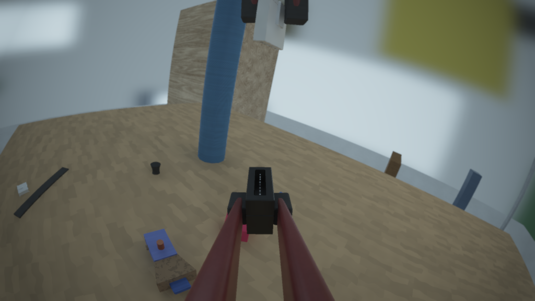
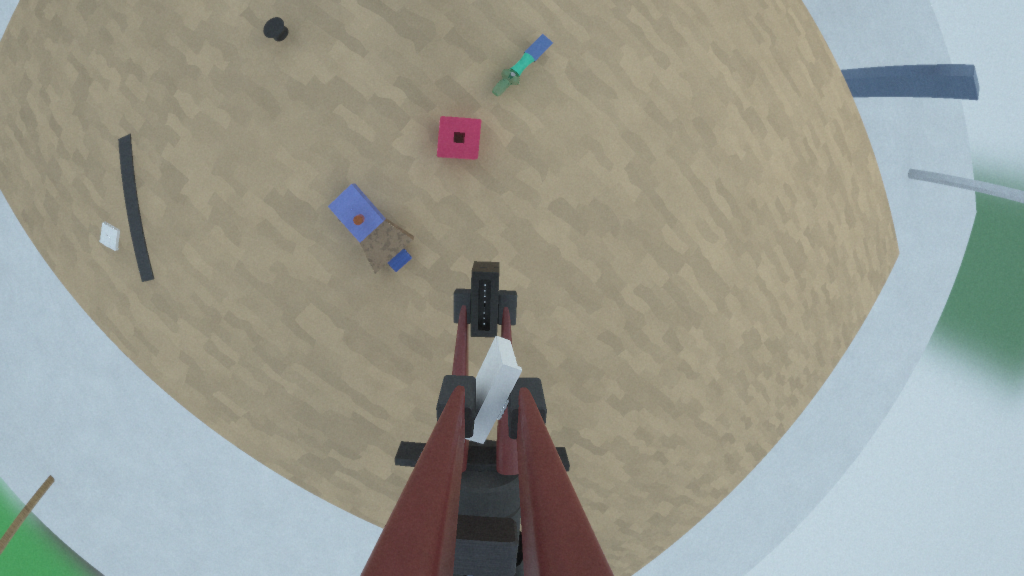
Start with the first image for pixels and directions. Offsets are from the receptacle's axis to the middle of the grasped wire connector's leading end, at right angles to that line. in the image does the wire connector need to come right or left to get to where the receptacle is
left

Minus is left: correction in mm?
-3 mm

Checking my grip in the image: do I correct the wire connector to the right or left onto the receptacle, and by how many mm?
Left, 3 mm

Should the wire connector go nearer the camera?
Yes

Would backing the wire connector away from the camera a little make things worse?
Yes

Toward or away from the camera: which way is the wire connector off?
Away from the camera

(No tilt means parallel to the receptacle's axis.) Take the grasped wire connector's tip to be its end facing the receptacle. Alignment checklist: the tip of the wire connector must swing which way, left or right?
right
